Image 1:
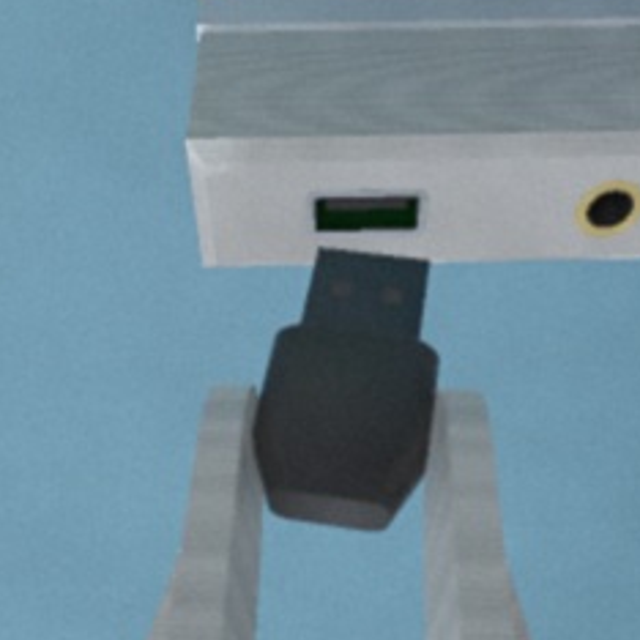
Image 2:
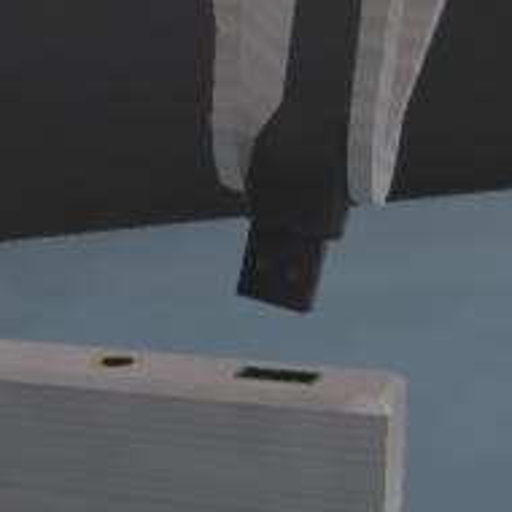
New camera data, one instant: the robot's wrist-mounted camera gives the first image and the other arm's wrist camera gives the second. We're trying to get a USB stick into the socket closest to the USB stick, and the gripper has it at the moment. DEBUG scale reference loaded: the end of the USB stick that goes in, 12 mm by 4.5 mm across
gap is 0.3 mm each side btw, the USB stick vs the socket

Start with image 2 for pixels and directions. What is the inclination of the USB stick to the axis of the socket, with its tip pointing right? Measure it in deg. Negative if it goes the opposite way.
-13
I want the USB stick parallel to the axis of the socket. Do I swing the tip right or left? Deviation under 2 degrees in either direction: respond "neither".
right
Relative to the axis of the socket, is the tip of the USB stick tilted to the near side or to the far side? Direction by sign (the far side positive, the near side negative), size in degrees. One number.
-5
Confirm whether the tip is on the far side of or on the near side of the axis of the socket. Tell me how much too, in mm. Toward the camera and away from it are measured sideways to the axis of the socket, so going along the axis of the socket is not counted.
near side, 2.8 mm
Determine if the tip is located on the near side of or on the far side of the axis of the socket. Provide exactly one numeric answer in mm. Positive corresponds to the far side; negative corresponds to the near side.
-2.8
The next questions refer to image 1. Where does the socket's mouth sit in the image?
(366, 214)
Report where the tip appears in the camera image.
(373, 265)
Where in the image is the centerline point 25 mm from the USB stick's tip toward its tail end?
(335, 468)
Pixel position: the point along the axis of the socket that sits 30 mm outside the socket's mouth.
(385, 403)
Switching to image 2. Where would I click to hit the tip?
(273, 303)
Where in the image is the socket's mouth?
(278, 375)
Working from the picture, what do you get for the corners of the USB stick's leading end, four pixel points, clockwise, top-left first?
(234, 294), (242, 292), (312, 312), (305, 315)
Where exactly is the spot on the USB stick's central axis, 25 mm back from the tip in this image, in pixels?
(310, 142)
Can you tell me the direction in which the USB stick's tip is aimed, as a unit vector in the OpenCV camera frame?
[-0.24, 0.91, 0.33]
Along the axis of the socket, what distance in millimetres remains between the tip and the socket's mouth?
12.9 mm
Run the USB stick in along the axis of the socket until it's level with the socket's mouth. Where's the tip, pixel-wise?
(274, 380)
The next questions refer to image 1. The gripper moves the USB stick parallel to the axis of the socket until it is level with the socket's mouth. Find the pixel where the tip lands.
(366, 194)
